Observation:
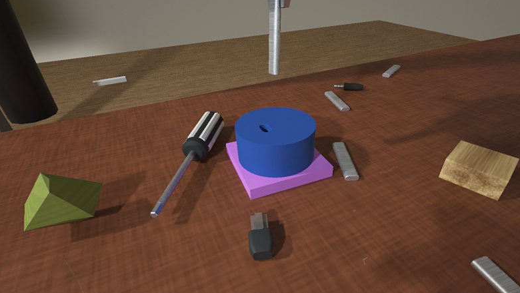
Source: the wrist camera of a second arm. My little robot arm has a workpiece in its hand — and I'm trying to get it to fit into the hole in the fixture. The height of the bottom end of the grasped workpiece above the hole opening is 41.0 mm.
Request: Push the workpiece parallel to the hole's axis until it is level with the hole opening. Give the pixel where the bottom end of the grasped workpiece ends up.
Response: [275, 121]
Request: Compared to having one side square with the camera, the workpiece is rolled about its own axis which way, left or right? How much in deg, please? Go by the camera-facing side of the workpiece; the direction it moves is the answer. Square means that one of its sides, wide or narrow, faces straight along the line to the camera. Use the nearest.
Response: Hard to tell from this view: probably between 18.0 deg right and 49.0 deg right. A closer look or another angle would help.
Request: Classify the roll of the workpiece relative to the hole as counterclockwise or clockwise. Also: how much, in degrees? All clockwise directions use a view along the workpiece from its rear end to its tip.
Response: Unclear from this view: somewhere between 18.0 deg clockwise and 12.0 deg counterclockwise. A closer look or another angle would help.
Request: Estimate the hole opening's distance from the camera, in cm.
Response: 23.9 cm
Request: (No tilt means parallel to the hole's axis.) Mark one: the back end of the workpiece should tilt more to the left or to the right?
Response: left
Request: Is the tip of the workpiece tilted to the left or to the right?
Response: The tip is tilted to the left.
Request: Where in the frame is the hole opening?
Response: [265, 128]
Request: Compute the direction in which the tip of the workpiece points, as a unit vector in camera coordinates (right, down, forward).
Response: [-0.02, 0.91, 0.42]
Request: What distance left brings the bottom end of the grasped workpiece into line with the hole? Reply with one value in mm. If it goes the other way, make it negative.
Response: +8.5
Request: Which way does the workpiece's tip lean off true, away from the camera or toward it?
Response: Toward
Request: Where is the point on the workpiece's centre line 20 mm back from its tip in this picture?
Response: [274, 46]
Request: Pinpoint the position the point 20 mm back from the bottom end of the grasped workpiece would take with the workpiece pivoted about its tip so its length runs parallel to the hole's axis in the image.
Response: [273, 47]
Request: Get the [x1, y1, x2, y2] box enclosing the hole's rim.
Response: [259, 124, 271, 131]
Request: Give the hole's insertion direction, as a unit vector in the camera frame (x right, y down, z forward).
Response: [0.02, 0.81, 0.58]
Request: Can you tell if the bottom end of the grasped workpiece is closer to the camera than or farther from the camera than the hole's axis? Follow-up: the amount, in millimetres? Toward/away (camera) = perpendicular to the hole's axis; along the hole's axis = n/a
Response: 11.3 mm farther
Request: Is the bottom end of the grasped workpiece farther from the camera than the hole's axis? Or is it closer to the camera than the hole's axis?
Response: farther
